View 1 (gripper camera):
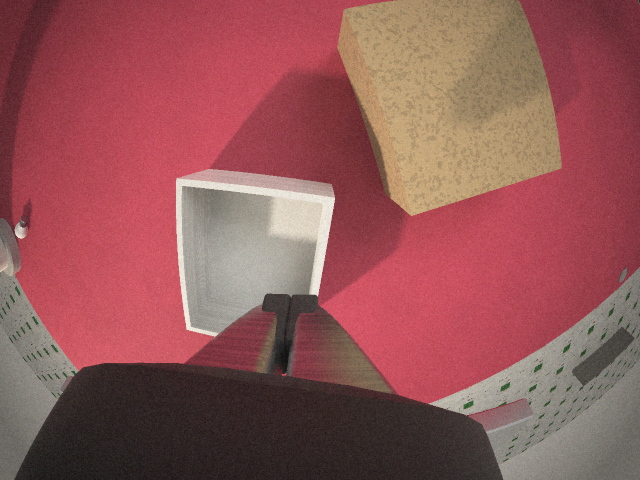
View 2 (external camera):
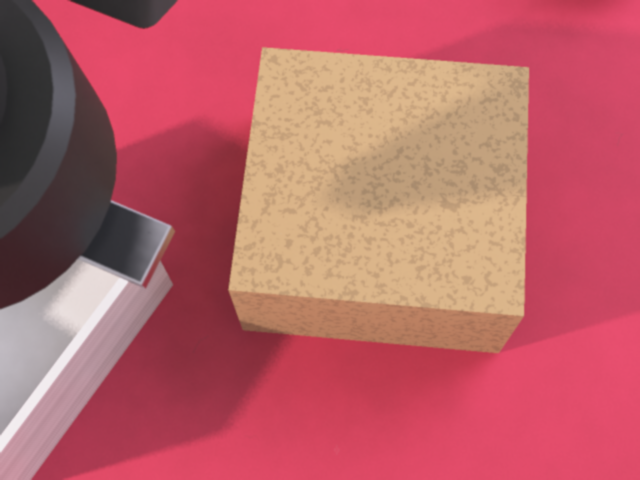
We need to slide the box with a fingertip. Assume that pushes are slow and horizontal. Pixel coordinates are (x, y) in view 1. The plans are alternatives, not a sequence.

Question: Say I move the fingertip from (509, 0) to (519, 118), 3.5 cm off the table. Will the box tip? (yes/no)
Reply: no

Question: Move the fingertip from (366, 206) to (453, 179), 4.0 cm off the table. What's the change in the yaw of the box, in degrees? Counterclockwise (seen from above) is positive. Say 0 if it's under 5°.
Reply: 28
